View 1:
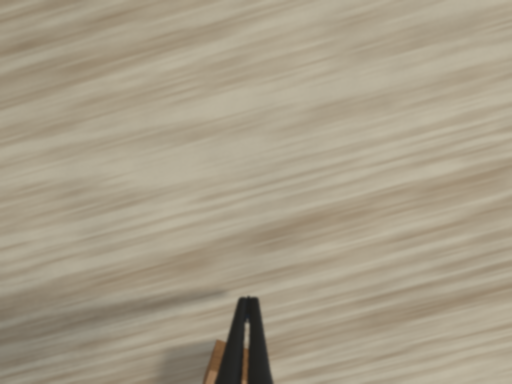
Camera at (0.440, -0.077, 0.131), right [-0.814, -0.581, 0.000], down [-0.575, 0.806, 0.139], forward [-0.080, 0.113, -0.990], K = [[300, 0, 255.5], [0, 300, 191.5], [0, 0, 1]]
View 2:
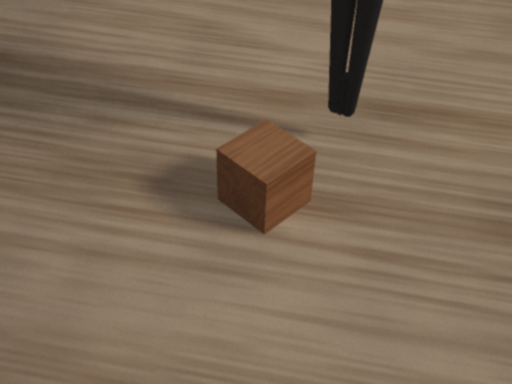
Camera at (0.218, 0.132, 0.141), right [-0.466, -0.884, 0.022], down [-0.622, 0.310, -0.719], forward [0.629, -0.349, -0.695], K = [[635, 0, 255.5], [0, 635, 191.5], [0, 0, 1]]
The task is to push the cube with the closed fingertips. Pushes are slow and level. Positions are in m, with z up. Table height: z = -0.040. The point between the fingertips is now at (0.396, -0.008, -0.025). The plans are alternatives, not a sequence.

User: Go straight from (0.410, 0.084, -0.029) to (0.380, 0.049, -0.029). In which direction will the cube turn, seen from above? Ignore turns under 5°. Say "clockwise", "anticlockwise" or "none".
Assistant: anticlockwise

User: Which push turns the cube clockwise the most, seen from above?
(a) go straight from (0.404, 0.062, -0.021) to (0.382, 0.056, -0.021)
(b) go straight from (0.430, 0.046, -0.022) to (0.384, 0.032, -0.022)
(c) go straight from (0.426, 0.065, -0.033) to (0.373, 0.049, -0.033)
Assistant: (b)

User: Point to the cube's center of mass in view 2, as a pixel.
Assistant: (265, 175)

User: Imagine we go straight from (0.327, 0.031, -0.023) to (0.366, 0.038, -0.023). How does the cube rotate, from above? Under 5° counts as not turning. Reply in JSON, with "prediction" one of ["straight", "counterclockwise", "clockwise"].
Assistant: {"prediction": "straight"}

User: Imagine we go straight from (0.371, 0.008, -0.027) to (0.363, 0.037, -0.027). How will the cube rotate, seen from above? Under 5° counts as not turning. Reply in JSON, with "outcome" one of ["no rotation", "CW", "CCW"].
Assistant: {"outcome": "CW"}

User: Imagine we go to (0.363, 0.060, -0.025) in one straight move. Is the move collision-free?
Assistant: No
